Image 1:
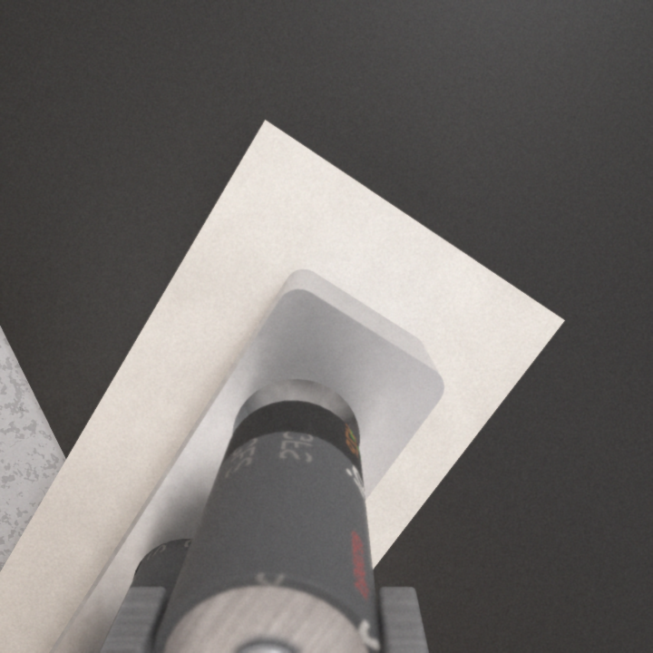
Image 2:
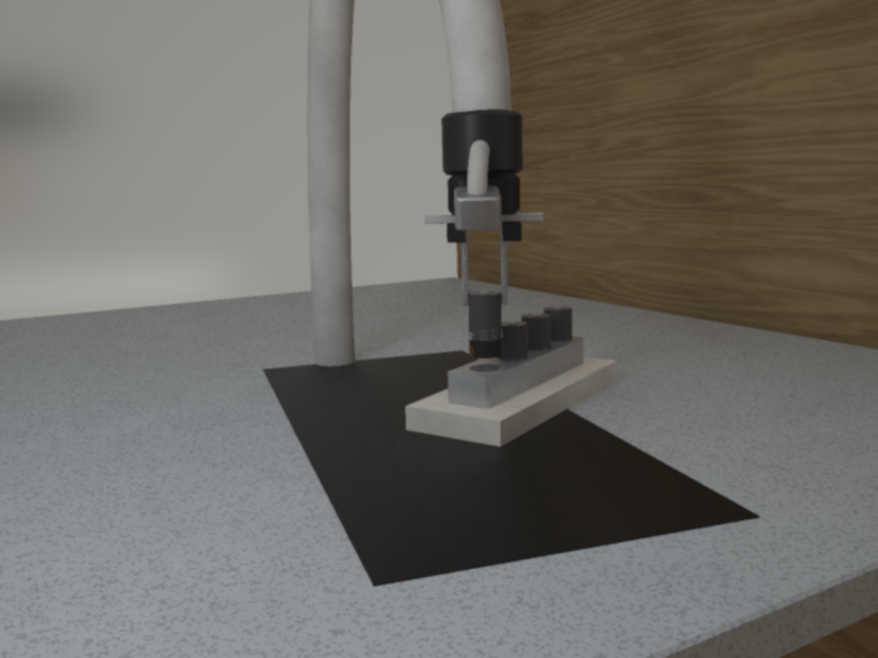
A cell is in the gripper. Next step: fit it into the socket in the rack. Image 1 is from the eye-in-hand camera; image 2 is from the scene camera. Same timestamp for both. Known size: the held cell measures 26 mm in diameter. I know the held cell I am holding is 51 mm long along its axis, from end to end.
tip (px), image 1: (293, 462)
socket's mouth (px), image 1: (296, 439)
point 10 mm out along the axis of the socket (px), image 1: (293, 462)
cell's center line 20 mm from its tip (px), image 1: (286, 521)
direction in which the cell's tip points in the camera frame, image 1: [0.01, -0.25, 0.97]
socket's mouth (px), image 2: (485, 367)
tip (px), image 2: (485, 355)
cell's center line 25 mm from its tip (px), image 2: (485, 324)
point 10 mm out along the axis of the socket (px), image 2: (485, 355)
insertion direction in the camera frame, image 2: [0.03, 0.98, 0.18]
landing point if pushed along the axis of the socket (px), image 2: (485, 367)
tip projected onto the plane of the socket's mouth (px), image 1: (296, 439)
